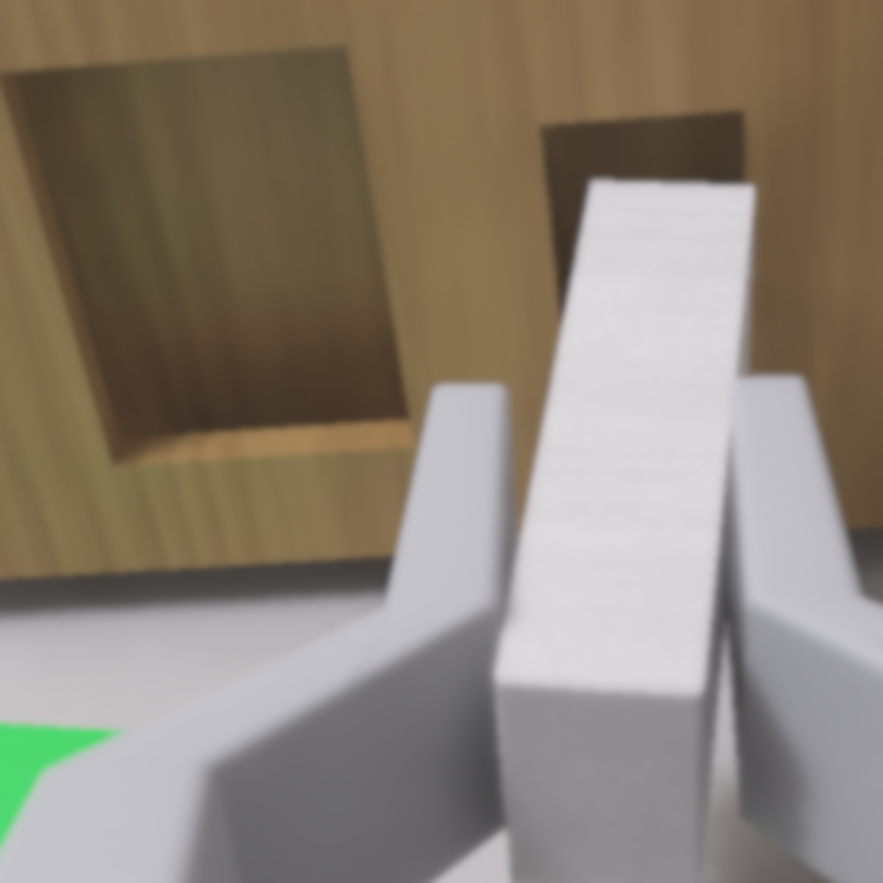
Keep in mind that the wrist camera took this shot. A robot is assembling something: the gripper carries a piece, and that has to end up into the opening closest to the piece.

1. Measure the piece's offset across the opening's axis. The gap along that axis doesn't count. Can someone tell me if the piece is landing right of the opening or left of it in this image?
It's landing right of it.

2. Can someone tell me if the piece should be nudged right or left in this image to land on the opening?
It should be nudged left.

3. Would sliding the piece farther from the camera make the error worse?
Yes

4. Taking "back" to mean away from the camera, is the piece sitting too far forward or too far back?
too far back

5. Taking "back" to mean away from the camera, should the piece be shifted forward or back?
forward

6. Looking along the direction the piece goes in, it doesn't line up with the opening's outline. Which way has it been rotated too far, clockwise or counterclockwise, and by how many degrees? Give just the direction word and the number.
clockwise 3

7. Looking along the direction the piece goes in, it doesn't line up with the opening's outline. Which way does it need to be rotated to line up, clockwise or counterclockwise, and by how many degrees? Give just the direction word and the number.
counterclockwise 3

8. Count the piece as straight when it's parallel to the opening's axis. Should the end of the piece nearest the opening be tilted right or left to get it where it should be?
left

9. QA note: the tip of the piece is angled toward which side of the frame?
Right
